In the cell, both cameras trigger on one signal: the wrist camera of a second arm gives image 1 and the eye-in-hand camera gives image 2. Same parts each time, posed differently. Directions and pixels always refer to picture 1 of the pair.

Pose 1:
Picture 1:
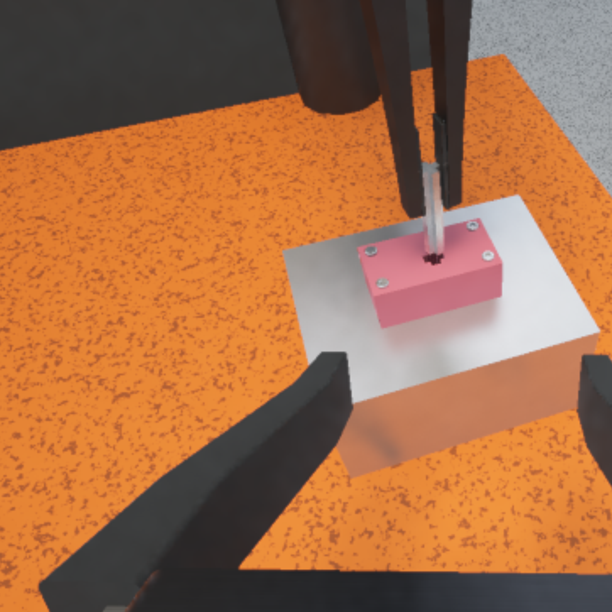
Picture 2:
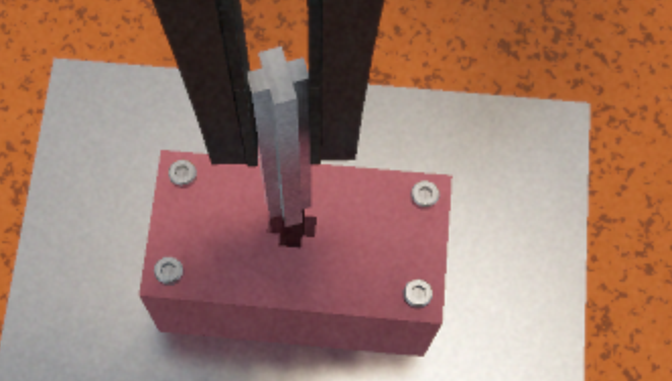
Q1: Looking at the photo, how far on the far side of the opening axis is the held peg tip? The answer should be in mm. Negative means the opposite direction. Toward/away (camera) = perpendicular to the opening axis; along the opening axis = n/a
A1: -0.9

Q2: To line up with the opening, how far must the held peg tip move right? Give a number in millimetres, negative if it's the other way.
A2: -1.0

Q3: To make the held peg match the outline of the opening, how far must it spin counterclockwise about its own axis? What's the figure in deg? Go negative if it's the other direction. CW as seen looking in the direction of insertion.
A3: -21

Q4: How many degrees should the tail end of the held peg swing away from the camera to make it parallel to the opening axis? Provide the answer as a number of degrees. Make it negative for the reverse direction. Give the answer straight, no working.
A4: -2

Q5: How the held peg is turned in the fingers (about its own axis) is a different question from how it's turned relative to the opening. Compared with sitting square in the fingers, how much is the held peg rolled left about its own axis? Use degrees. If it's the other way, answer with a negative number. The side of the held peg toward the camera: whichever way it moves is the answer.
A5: -14

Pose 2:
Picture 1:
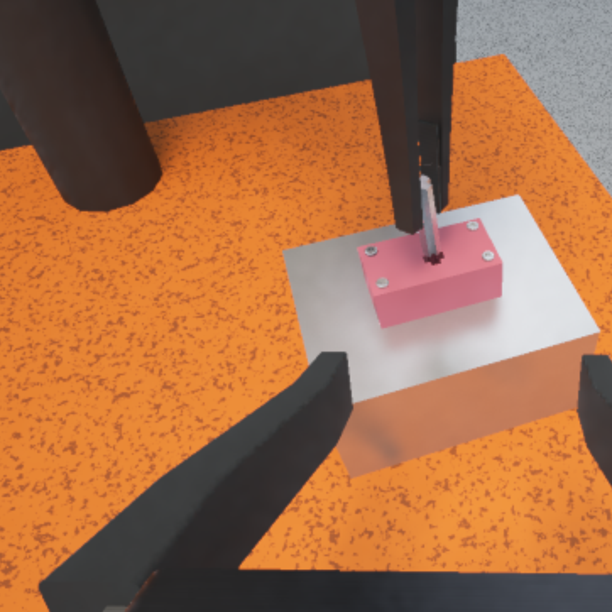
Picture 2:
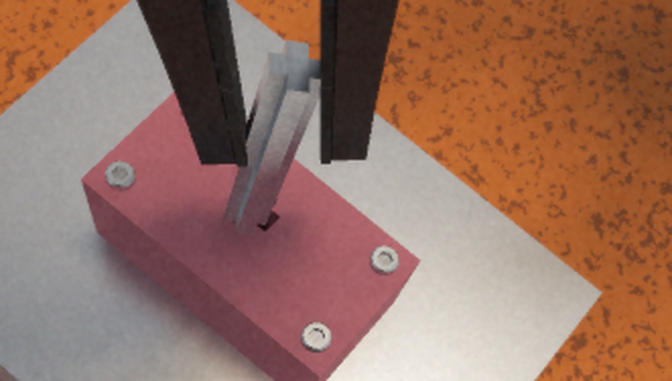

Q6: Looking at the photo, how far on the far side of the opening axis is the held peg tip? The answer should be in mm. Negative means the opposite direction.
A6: 3.1

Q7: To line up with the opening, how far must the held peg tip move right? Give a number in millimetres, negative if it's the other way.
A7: 0.7

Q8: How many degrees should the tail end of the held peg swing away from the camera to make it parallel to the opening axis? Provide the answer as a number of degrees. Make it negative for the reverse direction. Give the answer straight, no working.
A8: 8

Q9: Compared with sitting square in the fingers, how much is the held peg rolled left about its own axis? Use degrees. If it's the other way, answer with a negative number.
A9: -1
